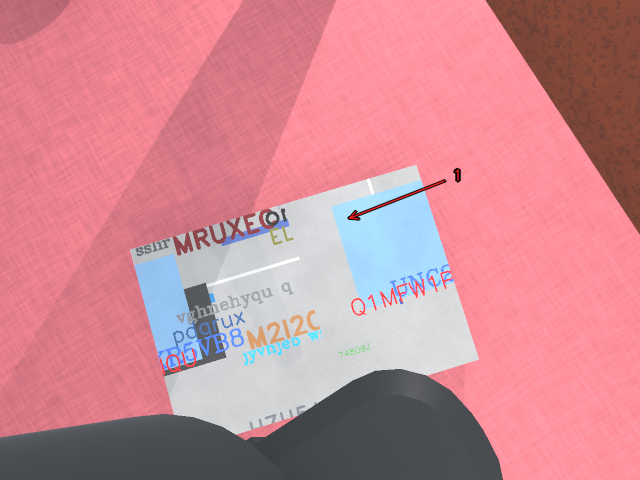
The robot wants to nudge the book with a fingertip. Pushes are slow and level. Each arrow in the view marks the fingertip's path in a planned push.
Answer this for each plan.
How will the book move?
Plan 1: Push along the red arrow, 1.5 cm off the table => It slides, and turns counterclockwise by about 15° (seen from above).
